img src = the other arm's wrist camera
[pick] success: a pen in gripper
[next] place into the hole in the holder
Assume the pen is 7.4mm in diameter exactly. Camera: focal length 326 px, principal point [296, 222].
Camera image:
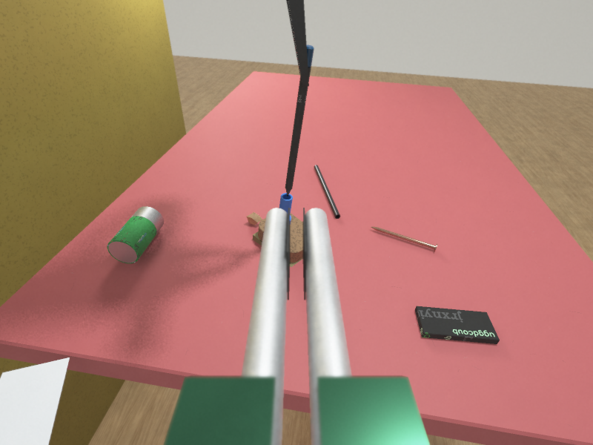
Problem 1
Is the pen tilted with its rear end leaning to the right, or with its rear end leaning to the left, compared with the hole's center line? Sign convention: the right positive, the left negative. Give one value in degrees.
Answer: 0.0
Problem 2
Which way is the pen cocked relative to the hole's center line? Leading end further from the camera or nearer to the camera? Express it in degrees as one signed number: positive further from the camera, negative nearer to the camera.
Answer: 0.0
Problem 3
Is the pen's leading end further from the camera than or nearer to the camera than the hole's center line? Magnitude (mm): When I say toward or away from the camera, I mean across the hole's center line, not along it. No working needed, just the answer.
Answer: 0 mm
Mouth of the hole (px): [286, 196]
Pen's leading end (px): [287, 196]
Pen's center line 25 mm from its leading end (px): [290, 176]
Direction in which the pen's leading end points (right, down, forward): [-0.13, 0.73, 0.67]
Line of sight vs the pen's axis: 51.9 degrees
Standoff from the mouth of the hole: 0 mm
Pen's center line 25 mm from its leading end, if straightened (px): [290, 176]
